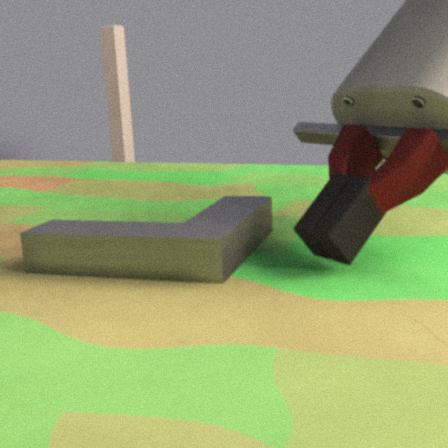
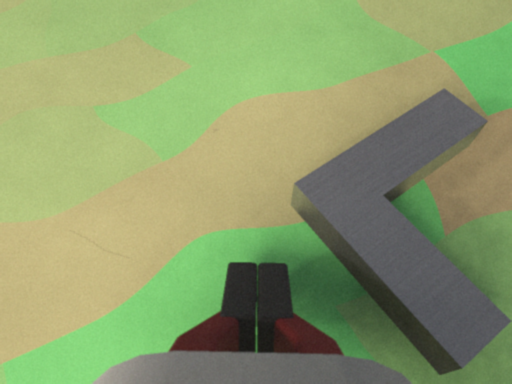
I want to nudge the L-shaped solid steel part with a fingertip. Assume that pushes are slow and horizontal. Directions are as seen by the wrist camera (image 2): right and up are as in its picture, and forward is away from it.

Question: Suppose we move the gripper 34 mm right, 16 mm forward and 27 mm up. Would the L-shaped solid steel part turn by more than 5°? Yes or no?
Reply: Yes

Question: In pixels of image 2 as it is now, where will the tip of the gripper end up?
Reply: (347, 202)

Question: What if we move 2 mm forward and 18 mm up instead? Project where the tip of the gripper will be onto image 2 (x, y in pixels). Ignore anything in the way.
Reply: (257, 230)

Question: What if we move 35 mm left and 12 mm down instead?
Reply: (154, 319)
